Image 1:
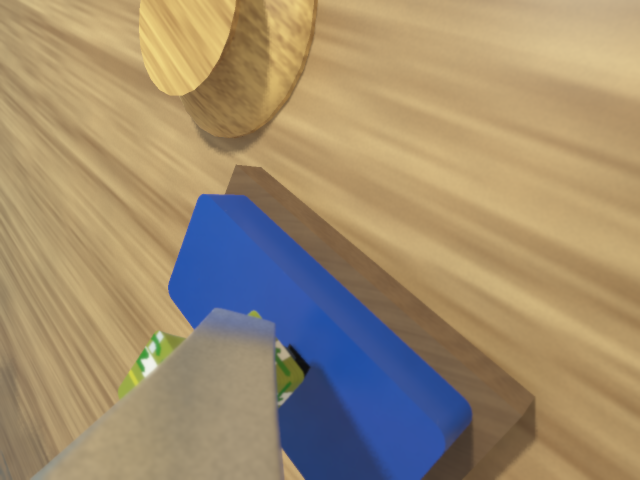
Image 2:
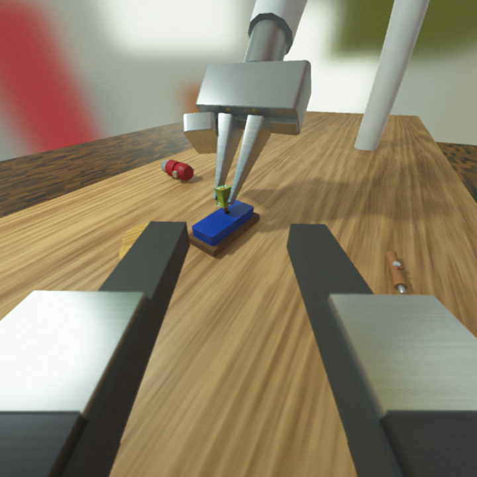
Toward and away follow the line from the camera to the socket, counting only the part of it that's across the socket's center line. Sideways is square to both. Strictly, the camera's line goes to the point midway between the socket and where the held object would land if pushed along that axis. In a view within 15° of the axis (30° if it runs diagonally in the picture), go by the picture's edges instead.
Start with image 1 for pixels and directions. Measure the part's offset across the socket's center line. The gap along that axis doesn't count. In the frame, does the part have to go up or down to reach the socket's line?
It has to go down in the frame.

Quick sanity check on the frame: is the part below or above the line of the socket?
Above

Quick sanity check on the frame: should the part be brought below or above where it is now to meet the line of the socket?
Below

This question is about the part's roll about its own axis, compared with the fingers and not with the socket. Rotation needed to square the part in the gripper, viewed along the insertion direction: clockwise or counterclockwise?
Counterclockwise

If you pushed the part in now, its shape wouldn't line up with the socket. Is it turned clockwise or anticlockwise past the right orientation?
It's turned clockwise past it.

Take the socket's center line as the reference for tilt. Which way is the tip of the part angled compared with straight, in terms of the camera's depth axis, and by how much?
Away from the camera, 8°
